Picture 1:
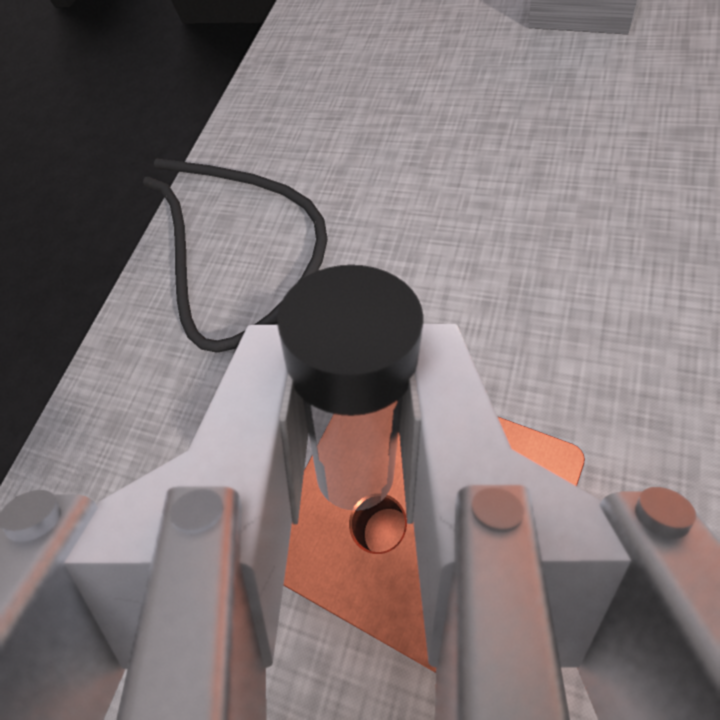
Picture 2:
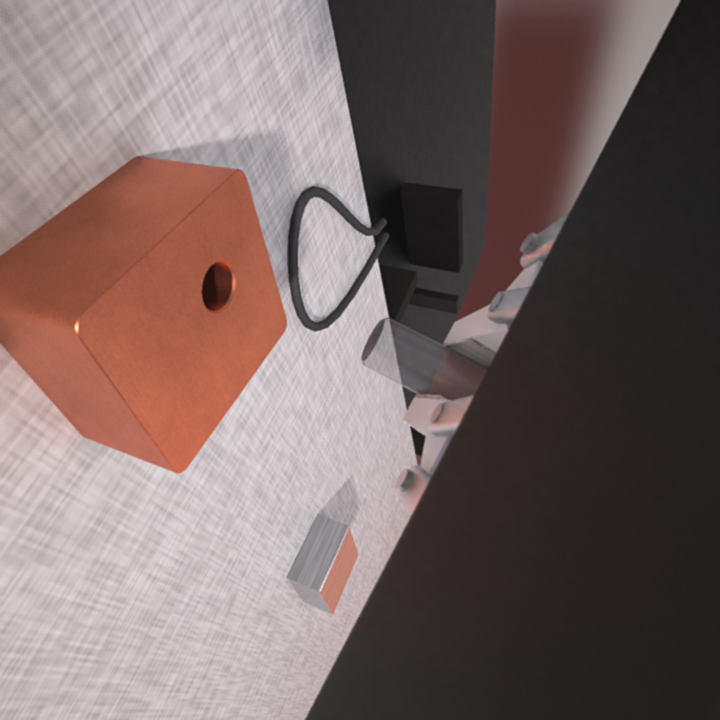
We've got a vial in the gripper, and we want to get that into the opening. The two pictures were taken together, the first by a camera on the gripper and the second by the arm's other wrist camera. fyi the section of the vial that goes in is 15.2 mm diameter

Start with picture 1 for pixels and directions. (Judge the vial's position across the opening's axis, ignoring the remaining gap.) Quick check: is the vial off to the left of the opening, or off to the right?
It's off to the right.

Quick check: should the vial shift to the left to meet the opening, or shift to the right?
It should shift to the left.

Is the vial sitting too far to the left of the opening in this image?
No

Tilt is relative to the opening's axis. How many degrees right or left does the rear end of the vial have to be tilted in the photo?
11° left.

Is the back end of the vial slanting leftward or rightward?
It slants rightward.

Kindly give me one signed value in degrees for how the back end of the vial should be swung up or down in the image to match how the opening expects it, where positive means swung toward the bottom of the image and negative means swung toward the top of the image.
+10°

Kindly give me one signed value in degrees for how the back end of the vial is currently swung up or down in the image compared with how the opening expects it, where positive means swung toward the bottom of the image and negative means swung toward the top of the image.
-10°

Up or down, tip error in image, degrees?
Down 10°
